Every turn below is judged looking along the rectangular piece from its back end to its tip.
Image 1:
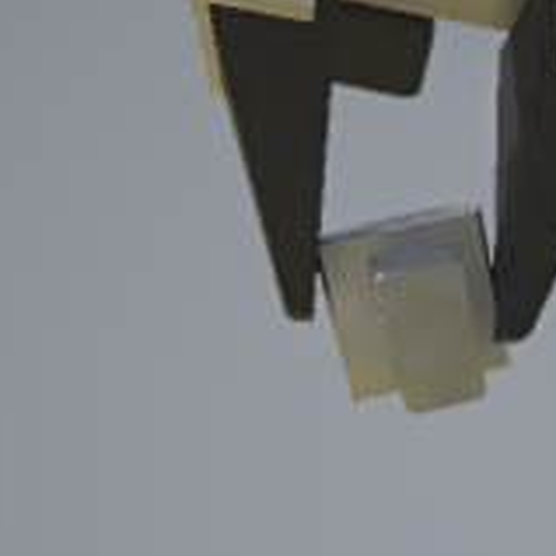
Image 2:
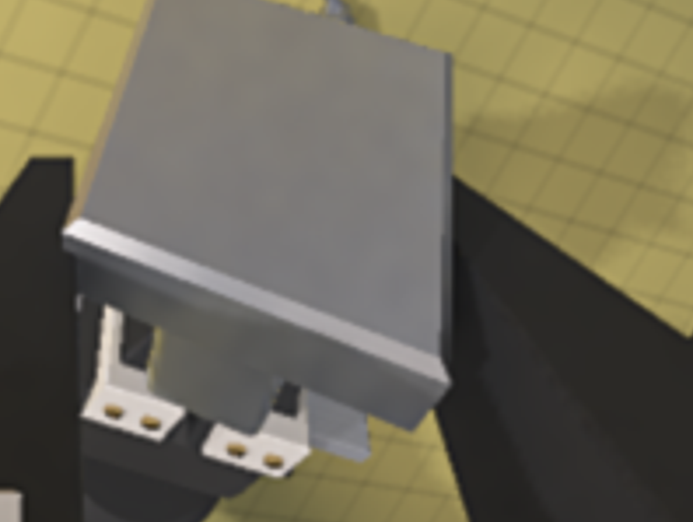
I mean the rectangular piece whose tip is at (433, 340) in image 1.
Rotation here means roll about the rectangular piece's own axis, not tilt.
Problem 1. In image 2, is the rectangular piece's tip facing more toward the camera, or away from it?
away
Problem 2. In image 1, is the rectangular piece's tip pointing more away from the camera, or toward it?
toward
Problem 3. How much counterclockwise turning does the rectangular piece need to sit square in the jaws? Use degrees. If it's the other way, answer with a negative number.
20
